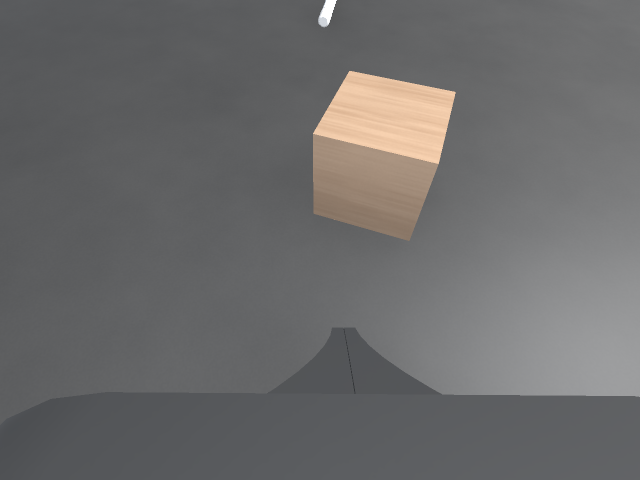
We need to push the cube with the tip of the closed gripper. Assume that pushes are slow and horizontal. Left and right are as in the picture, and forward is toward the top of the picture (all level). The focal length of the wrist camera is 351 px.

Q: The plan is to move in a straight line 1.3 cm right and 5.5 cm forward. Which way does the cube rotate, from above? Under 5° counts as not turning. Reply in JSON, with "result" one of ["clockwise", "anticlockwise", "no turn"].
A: {"result": "no turn"}
